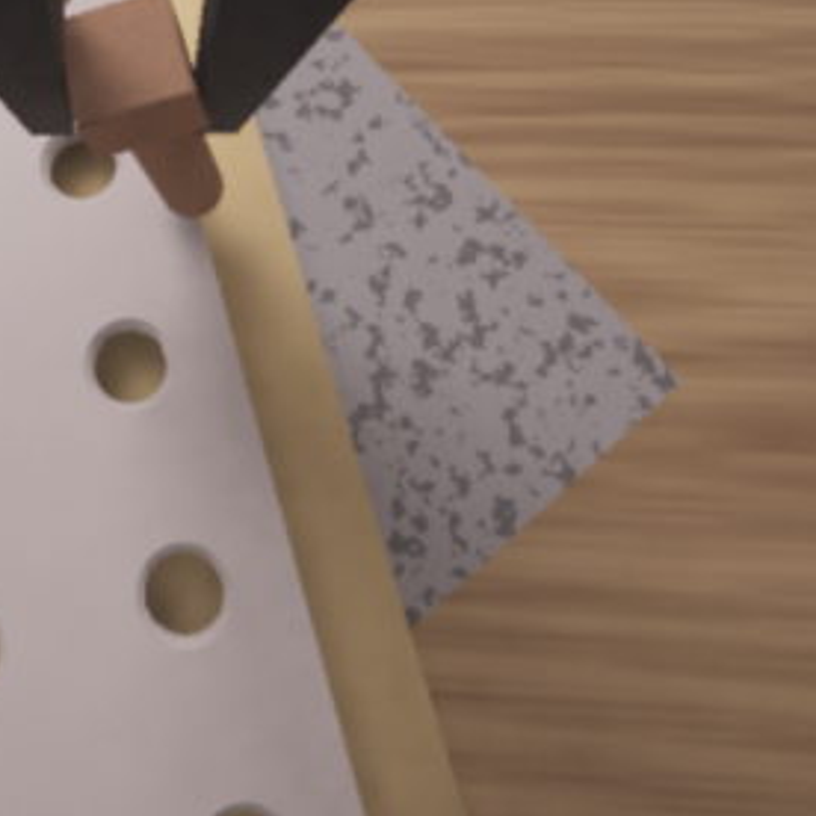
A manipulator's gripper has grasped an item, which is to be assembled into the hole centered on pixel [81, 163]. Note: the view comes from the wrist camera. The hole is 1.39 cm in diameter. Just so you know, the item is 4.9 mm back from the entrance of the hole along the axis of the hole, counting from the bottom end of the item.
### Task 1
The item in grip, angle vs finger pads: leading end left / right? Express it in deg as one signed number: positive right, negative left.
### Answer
11
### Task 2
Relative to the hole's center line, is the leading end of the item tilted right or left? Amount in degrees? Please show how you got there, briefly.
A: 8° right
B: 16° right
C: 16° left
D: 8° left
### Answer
Leading end at (192, 187)
50 mm back along its center line: (143, 95)
If it were straight, that would be at (193, 94)
The difference has a component of 49.3 px left
At about 6.86 px/mm, that's 49.3 / 6.86 = 7.2 mm
Its back end leans asin(7.2 / 50) = 8° that way, so its leading end points right
=> A
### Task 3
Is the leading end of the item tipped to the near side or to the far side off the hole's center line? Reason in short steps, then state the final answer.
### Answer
If it were straight, the item would be seen about 16° from end-on
It's seen about 18° from end-on
Its back end leans 18 - 16 = 2° to the far side, so its leading end points to the near side
=> near side
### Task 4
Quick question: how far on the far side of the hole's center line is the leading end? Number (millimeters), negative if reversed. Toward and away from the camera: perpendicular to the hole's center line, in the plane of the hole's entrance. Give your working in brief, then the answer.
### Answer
Leading end at (192, 187), hole at (81, 163)
Gap along the axis ≈ 4.9 mm
Pushed straight in, it lands at (192, 193)
Its miss has a component of 48.6 px to the near side
Scale that way ≈ 4.91 px/mm
Offset = 48.6 / 4.91 = 9.9 mm
=> -9.9
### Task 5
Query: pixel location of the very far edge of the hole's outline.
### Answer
(76, 130)
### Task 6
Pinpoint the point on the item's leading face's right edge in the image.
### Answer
(223, 180)
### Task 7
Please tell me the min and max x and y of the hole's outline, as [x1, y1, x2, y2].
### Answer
[46, 130, 116, 197]
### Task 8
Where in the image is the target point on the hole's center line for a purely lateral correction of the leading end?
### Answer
(78, 155)
